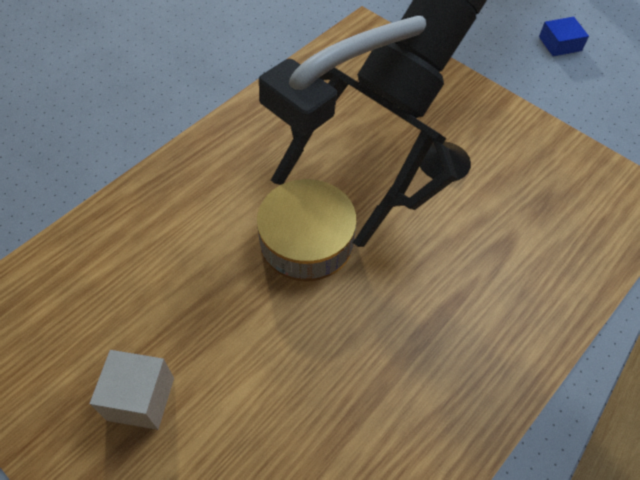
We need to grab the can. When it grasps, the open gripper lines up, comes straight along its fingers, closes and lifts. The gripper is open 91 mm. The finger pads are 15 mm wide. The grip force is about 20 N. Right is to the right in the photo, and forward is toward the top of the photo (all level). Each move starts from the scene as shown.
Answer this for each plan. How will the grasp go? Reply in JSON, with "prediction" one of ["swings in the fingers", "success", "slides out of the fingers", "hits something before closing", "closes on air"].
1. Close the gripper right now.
{"prediction": "success"}
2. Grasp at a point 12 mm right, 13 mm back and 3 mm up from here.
{"prediction": "hits something before closing"}
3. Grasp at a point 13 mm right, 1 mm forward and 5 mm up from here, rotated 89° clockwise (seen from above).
{"prediction": "hits something before closing"}
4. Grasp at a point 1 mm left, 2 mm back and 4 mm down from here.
{"prediction": "success"}
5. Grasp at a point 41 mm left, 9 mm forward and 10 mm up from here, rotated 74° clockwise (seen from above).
{"prediction": "slides out of the fingers"}
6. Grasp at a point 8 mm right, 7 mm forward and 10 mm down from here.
{"prediction": "success"}
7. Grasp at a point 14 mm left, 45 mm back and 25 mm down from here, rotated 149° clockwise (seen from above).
{"prediction": "hits something before closing"}
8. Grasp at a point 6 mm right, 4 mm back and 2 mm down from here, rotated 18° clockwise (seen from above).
{"prediction": "success"}
